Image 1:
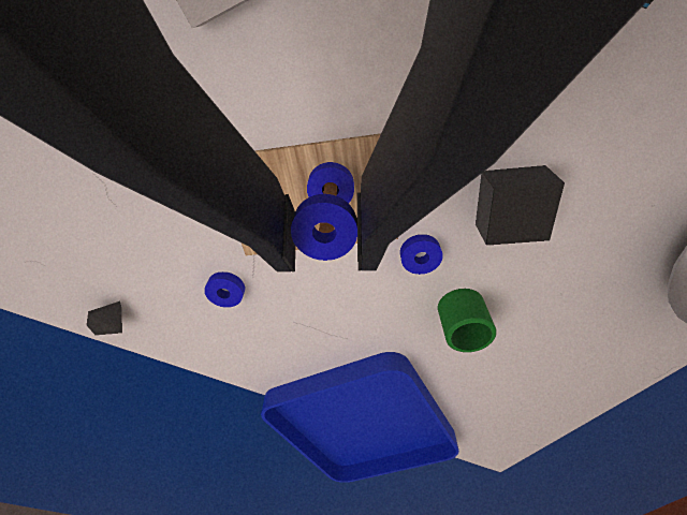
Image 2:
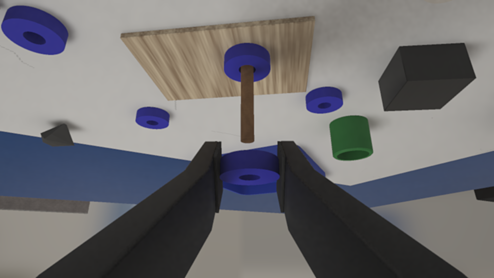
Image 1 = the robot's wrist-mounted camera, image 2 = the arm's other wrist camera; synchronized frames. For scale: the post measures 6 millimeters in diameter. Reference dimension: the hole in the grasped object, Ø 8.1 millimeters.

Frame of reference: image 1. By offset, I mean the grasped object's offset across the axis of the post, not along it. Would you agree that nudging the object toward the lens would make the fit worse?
Yes
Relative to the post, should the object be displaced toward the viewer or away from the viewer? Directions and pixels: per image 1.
Away from the viewer
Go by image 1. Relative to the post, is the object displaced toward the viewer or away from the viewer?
Toward the viewer
